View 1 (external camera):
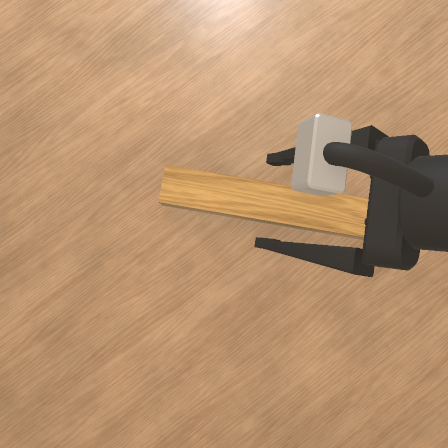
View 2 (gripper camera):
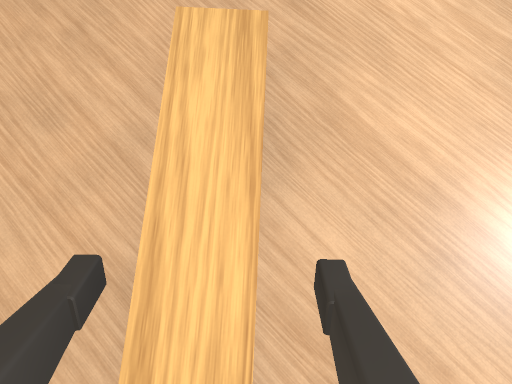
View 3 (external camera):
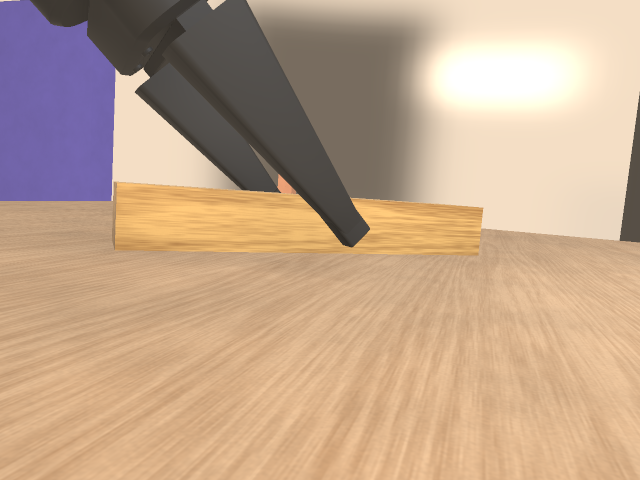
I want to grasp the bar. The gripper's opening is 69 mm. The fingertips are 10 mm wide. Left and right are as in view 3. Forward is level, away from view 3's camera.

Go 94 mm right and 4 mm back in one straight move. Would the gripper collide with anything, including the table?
Yes
